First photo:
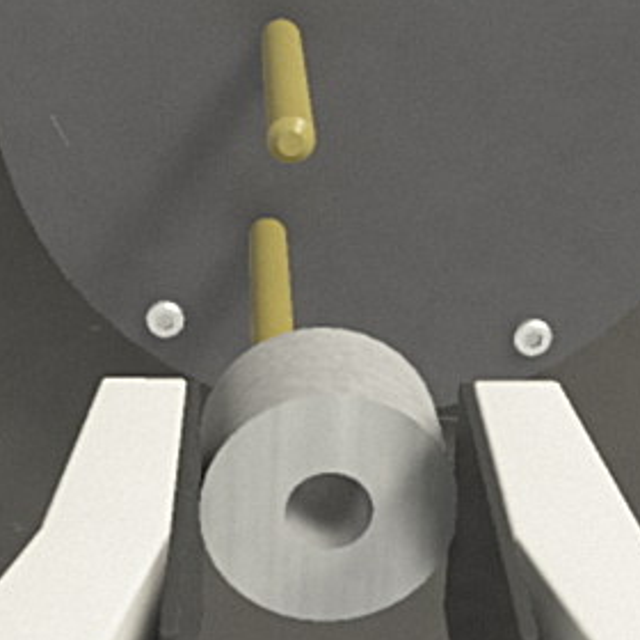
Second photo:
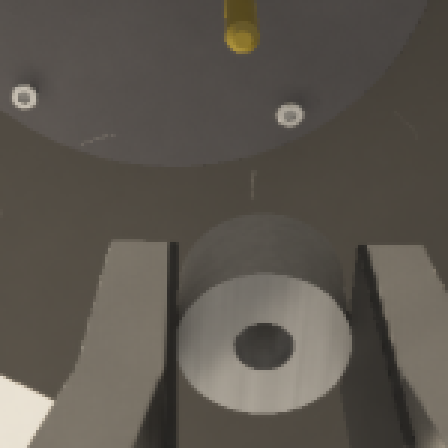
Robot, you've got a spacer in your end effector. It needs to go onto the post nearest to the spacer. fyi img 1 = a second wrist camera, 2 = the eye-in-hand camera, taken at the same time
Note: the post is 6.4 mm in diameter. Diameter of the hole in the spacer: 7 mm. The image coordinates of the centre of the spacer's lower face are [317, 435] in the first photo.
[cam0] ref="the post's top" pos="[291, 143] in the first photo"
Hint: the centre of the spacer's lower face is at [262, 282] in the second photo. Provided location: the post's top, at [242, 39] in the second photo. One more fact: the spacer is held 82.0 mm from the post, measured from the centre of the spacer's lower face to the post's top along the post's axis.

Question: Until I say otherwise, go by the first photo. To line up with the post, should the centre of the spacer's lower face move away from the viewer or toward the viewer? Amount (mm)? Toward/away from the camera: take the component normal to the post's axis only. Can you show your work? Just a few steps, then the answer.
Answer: The first photo: leading end at [317, 435], post at [291, 143]
The second photo: leading end at [262, 282], post at [242, 39]
Let g be the gap along the axis, d the offset away from the first photo's camera, and s the offset to the right in the first photo
s ≈ -0.3 mm
In the first photo it looks 24.8 mm out along the axis: 0.3 g + 0.96 d = 24.8
In the second photo it looks 29.9 mm out along the axis: 0.37 g - 0.93 d = 29.9
Solving: g = 81.6 mm, d = 0.3 mm
So: Toward, 0.3 mm
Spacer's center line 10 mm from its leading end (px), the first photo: [326, 492]
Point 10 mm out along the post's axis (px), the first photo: [293, 167]
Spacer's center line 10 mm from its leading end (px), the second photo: [263, 331]
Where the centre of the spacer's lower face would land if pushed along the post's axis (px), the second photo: [244, 36]
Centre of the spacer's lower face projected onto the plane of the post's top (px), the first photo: [289, 147]
